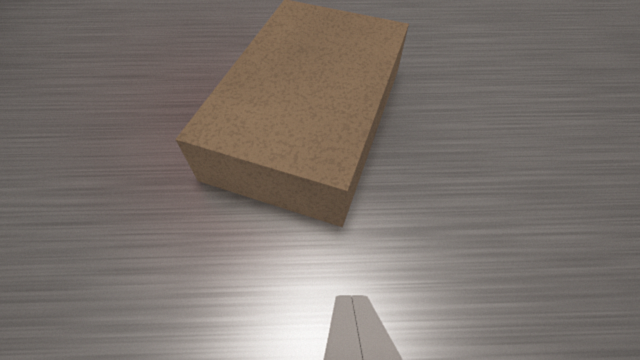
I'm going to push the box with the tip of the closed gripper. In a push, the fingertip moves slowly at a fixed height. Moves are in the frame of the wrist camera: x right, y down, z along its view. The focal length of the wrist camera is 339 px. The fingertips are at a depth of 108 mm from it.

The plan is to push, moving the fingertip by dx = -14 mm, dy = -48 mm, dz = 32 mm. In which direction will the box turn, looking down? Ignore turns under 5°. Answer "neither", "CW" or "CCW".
neither

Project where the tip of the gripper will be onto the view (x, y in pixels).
[310, 156]
